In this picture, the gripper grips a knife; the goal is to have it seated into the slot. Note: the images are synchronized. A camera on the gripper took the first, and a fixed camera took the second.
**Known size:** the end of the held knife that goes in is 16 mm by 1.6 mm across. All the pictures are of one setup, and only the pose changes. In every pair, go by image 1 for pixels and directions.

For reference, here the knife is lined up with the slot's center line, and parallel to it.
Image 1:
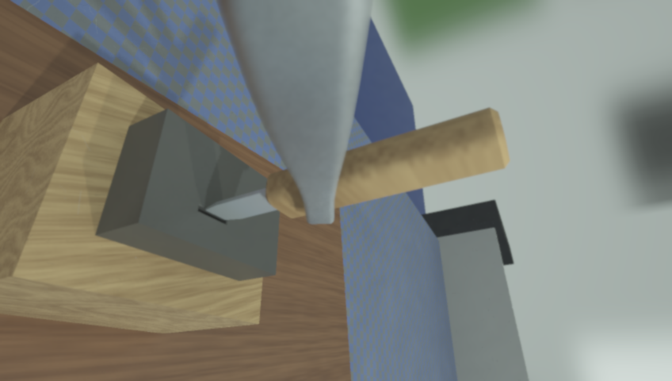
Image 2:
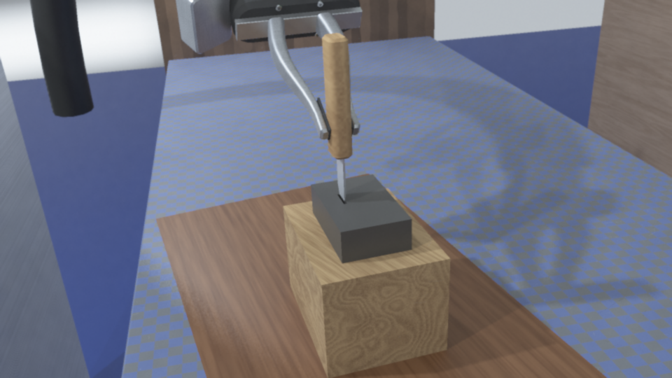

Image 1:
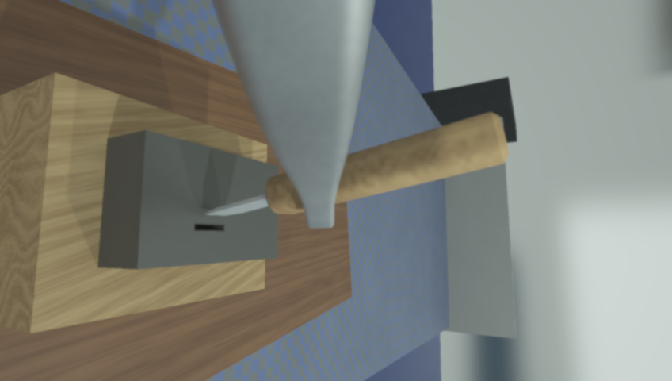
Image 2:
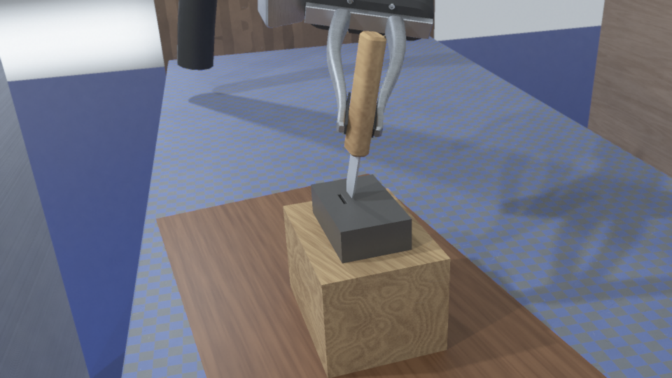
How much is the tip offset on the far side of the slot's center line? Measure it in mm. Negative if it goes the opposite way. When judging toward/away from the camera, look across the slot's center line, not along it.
0.7
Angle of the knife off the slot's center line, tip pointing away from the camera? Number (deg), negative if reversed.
-3
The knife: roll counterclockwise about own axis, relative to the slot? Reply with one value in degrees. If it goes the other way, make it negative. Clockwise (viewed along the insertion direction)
2
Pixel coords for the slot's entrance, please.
[210, 227]
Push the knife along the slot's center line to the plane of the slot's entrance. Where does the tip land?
[211, 214]
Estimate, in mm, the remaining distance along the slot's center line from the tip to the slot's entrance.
2.4 mm
